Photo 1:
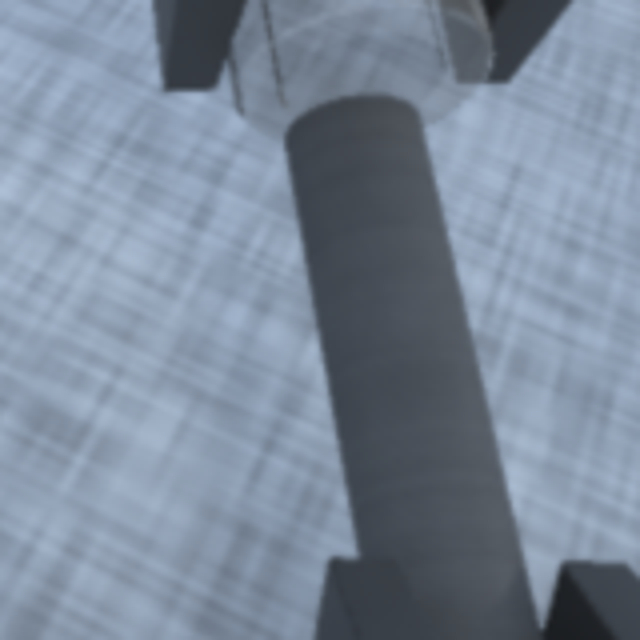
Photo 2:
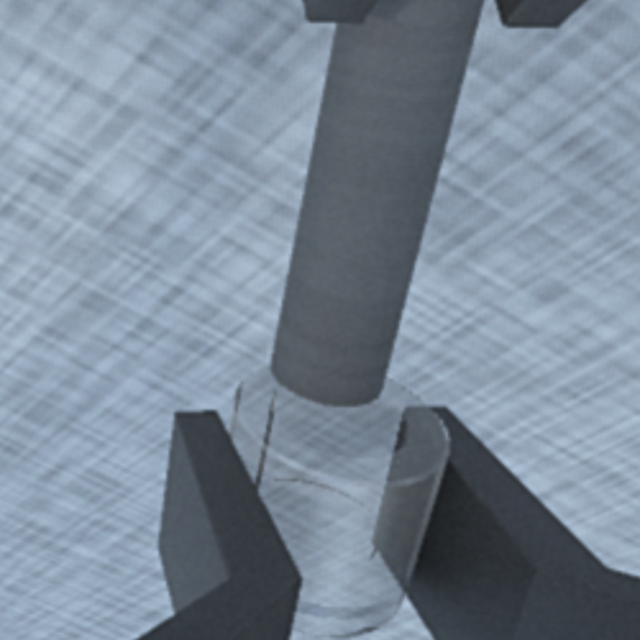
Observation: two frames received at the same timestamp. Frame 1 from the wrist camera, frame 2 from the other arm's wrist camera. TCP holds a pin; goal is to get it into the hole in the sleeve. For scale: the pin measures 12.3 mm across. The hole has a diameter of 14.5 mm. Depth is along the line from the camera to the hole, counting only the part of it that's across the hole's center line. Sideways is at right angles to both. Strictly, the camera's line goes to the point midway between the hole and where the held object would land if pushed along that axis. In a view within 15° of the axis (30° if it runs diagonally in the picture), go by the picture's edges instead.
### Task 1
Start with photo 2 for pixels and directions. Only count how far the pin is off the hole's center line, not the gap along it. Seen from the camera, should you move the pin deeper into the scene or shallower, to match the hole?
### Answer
Shallower
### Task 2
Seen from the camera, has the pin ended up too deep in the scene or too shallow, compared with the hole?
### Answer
Too deep
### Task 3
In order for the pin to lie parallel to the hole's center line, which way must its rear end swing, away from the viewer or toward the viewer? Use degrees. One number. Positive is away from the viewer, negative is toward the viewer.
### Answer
0
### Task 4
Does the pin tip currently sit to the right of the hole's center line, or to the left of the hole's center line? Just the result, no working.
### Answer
left
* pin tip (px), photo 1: (351, 131)
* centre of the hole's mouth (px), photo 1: (361, 82)
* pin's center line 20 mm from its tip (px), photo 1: (392, 326)
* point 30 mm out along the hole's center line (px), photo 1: (427, 388)
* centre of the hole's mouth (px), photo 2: (339, 415)
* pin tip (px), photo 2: (325, 374)
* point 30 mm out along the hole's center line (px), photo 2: (398, 168)
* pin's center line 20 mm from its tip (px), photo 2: (360, 218)
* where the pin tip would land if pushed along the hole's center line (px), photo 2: (322, 388)
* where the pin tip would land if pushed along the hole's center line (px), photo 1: (347, 113)
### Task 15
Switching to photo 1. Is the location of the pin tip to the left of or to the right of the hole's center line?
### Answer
left
